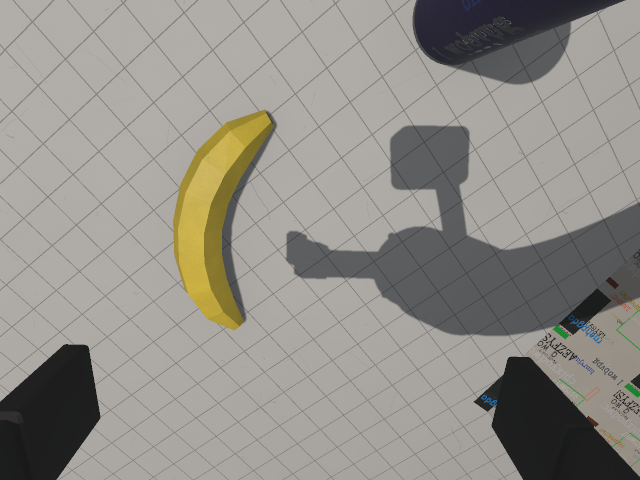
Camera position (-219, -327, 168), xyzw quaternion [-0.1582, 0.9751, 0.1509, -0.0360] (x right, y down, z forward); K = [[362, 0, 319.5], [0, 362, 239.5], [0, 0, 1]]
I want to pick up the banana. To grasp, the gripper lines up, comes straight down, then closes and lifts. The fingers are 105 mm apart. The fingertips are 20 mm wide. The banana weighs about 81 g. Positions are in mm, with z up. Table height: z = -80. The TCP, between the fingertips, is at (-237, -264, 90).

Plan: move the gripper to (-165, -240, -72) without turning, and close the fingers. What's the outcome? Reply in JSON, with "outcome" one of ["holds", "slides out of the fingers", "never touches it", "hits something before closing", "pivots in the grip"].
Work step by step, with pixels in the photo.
Open fingertips: (117, 220) and (273, 226)
Their height above the table: 8 mm
Way in: clear.
The fingers overlap it by 20 mm from their tips.
Width at the pads: 34 mm
Once gripped, the pads press on it about 5° from head-on.
Weight: about 81 g
Center of mass: (210, 226), 8 mm horizontally from the middle of where it's gripped
The pads can hold that.
Answer: {"outcome": "holds"}
